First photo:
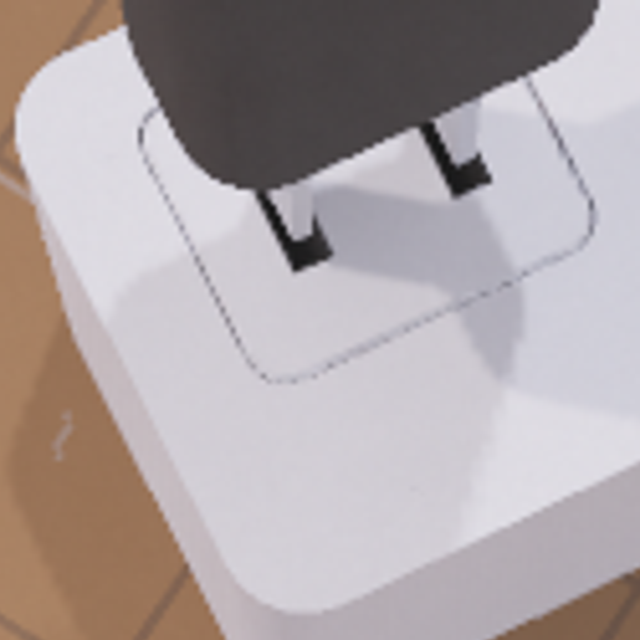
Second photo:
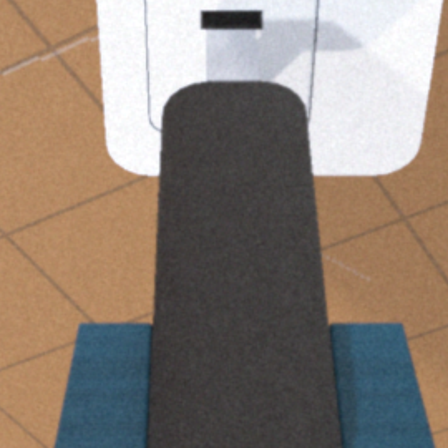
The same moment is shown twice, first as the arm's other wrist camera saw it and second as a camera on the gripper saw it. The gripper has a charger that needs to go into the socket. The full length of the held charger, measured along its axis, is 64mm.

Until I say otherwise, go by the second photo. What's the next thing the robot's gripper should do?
It's lined up and straight, so guide it straight in.
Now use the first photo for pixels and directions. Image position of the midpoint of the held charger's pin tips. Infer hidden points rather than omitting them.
[364, 162]
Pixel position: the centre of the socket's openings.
[368, 177]
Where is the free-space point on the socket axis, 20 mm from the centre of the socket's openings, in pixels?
[371, 3]
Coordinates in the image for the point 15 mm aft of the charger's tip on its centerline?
[364, 33]
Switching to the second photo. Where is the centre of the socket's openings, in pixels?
[230, 58]
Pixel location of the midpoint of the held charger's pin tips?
[230, 70]
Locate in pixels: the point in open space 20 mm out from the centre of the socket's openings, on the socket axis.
[233, 168]
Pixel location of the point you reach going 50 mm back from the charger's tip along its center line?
[239, 412]
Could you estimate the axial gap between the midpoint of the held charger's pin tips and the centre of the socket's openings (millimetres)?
2.1 mm
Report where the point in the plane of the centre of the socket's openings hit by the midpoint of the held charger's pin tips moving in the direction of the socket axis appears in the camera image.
[229, 60]
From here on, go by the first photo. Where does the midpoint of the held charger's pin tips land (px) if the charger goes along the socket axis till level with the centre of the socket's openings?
[364, 178]
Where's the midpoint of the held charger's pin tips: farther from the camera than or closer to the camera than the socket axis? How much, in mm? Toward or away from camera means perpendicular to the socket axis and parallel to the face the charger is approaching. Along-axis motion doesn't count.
Closer, 0.1 mm
